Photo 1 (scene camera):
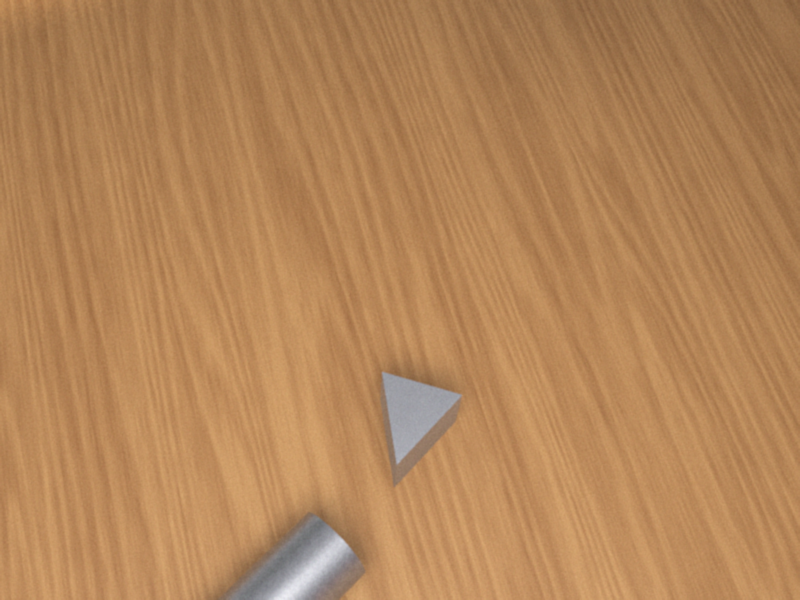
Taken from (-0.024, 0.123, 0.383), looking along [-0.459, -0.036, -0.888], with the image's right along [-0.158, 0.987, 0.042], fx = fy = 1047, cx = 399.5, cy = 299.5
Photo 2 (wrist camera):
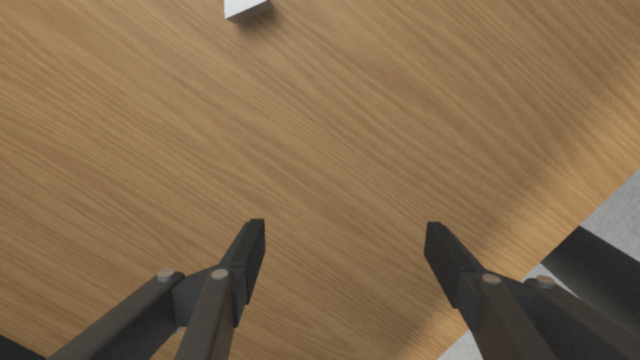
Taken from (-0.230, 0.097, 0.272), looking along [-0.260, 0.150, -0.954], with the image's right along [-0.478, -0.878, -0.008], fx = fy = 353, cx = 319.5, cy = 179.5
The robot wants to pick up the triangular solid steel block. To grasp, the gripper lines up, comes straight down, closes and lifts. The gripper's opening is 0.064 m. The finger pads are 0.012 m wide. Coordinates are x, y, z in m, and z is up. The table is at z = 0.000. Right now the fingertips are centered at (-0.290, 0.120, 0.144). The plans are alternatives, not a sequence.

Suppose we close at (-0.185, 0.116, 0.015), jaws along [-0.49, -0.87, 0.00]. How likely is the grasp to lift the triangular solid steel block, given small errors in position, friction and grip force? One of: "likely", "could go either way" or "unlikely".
could go either way

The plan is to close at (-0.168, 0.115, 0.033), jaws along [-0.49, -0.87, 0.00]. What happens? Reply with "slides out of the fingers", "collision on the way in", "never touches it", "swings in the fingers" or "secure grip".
never touches it

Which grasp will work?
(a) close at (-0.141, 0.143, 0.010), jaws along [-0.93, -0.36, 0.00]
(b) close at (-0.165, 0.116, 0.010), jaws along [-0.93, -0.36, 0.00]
(b)
